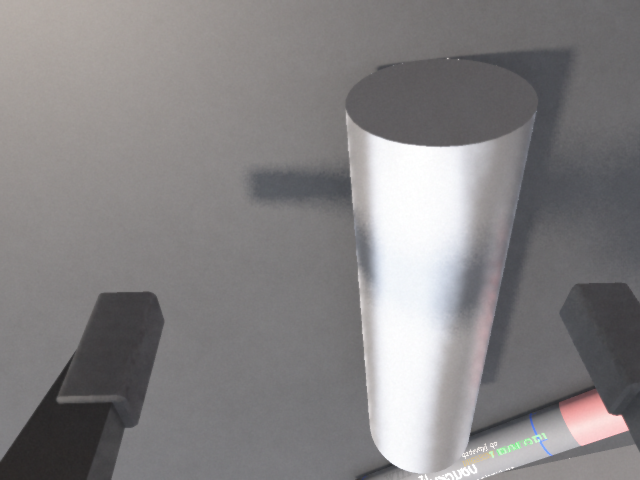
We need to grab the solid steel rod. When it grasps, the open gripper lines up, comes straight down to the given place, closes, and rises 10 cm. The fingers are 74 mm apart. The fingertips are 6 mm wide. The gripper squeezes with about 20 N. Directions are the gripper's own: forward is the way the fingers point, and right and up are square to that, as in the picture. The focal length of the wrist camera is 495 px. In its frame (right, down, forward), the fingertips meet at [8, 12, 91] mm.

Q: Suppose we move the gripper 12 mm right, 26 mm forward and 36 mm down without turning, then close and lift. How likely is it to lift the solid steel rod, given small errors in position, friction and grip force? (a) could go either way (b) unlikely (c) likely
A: c
